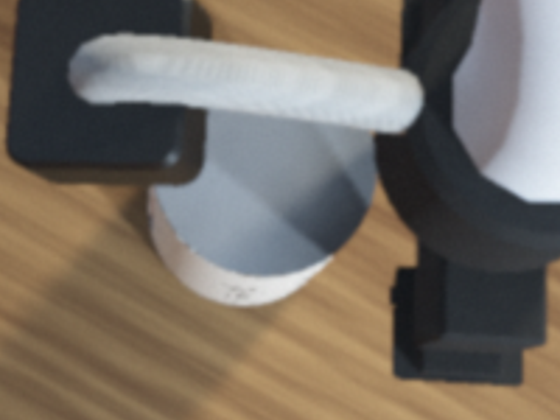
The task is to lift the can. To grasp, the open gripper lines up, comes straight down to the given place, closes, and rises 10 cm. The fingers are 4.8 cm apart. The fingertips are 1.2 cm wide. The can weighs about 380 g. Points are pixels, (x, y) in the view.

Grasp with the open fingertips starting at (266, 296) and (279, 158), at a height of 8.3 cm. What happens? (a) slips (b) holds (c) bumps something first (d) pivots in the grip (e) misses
c
